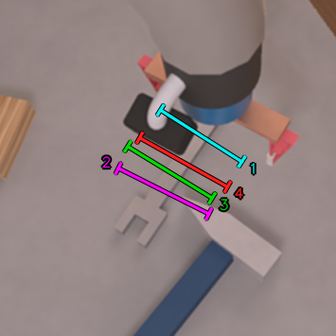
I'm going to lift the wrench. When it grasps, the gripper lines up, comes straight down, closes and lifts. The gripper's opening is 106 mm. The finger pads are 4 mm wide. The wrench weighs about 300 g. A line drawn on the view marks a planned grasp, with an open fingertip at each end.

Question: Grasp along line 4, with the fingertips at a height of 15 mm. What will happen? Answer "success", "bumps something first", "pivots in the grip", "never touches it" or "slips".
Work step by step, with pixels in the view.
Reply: Open fingertips: [139, 137] and [227, 186]
Way in: clear.
Between the pads: nothing. They close 5 mm short of it.
Answer: never touches it
